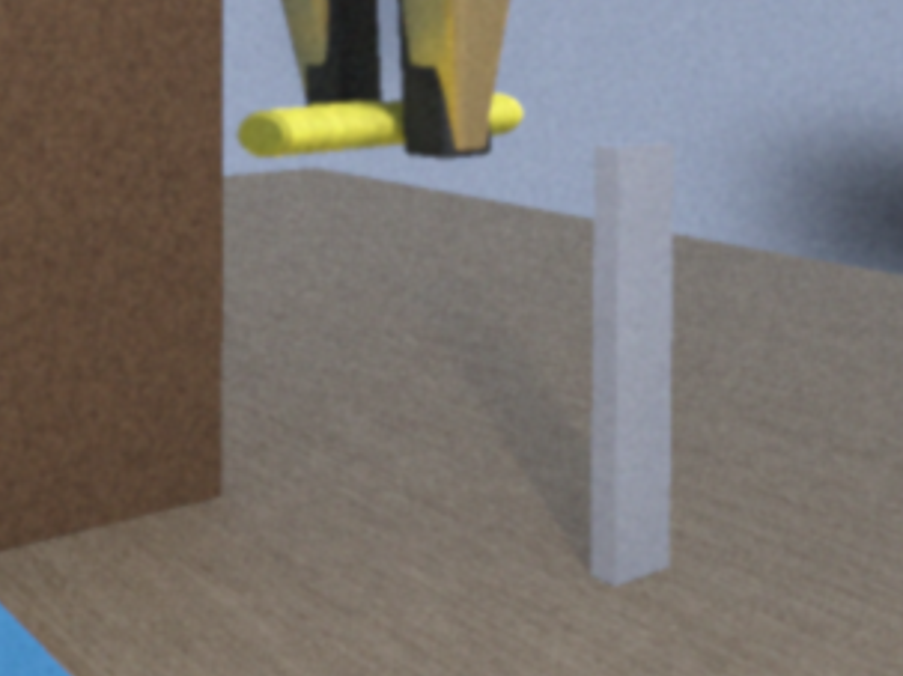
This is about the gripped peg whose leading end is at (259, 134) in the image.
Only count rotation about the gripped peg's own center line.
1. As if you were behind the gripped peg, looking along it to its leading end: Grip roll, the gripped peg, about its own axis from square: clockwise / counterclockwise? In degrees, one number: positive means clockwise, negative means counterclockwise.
6

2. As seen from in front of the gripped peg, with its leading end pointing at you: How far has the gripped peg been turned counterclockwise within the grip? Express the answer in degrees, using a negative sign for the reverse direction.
6

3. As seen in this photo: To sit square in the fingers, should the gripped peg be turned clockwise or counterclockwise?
Clockwise
